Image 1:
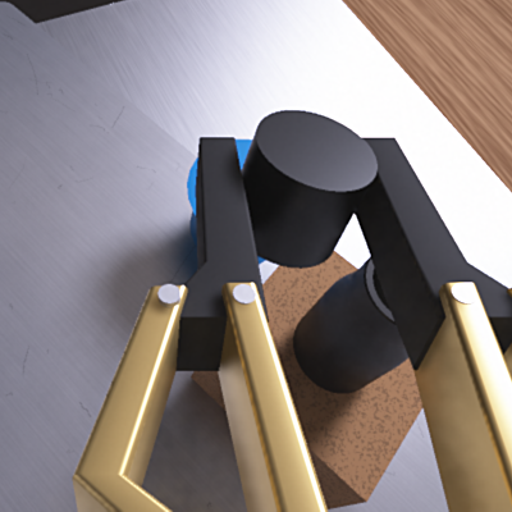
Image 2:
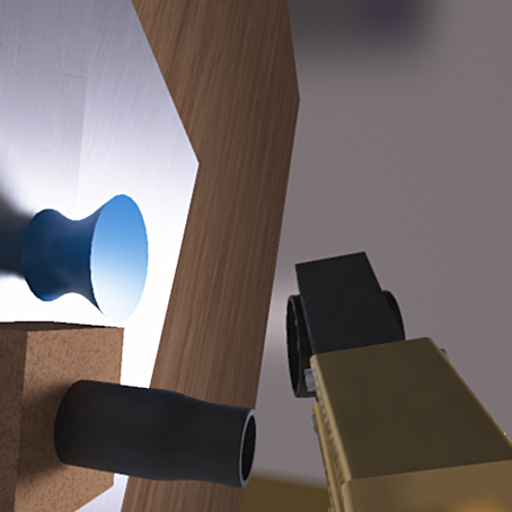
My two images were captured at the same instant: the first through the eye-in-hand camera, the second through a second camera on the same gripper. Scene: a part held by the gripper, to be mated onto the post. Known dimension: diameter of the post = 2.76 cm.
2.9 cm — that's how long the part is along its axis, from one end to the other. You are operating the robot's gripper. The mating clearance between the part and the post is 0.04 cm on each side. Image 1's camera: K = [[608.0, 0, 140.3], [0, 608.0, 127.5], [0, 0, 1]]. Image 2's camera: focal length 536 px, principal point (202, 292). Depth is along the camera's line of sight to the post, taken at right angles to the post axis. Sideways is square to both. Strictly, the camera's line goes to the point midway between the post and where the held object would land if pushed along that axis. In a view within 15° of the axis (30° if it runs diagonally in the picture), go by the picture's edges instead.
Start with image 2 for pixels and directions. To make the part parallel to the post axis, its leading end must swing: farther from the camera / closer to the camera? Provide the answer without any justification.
Farther

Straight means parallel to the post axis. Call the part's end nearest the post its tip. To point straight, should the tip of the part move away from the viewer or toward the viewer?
away

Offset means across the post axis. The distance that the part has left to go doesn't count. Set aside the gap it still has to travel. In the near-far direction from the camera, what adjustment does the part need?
Move it farther from the camera.

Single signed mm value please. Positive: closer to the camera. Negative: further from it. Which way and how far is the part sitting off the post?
27
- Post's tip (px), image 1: (410, 285)
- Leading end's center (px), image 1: (281, 224)
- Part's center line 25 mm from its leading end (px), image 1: (310, 159)
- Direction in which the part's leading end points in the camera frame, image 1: [-0.16, 0.77, 0.62]
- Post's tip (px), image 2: (248, 447)
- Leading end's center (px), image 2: (292, 346)
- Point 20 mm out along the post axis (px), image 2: (306, 456)
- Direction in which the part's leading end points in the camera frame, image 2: [-1.00, 0.05, 0.04]
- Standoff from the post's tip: 16 mm
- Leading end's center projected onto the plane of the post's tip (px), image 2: (243, 341)
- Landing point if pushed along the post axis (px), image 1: (268, 246)
